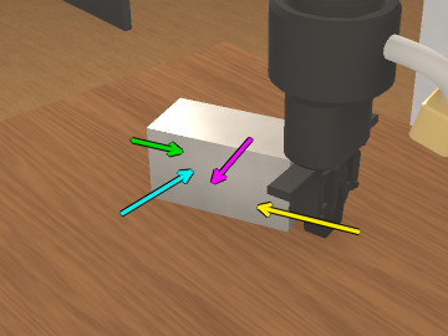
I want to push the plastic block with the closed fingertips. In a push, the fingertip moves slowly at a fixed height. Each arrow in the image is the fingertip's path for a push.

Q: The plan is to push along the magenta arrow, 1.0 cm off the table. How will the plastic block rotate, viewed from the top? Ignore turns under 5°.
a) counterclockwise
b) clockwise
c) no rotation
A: a
